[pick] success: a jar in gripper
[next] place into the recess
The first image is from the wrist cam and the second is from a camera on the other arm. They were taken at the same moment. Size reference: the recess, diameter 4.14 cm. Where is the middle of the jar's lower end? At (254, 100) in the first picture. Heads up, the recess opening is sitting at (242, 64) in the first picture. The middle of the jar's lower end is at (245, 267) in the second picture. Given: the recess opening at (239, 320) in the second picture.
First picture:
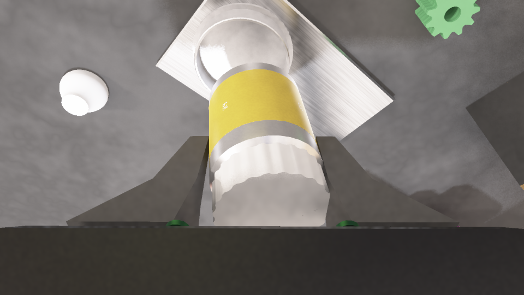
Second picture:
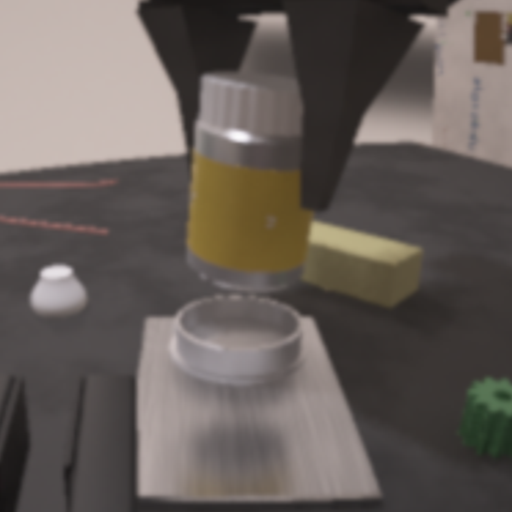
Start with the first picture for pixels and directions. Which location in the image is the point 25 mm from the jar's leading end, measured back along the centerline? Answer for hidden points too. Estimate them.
(260, 139)
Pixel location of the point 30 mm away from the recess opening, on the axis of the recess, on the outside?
(238, 103)
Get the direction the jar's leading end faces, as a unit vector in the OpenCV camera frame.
[-0.11, -0.67, 0.74]
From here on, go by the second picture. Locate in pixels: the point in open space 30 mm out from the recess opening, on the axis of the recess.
(241, 236)
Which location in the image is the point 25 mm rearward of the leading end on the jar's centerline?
(253, 192)
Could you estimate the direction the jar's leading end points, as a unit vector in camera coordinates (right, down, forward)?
[-0.03, 0.88, 0.47]
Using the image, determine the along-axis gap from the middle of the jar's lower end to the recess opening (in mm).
22.0
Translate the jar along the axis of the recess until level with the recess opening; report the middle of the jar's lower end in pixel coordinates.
(243, 329)
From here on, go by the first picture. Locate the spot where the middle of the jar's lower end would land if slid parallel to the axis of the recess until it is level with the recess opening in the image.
(255, 73)
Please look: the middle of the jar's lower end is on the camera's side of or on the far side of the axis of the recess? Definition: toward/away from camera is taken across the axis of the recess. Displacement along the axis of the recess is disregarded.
far side
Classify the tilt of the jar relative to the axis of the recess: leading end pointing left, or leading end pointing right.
left
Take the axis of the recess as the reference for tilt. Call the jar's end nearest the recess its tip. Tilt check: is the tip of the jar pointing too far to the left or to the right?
left
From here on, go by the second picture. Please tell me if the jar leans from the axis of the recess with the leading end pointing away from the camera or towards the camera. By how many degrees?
4° away
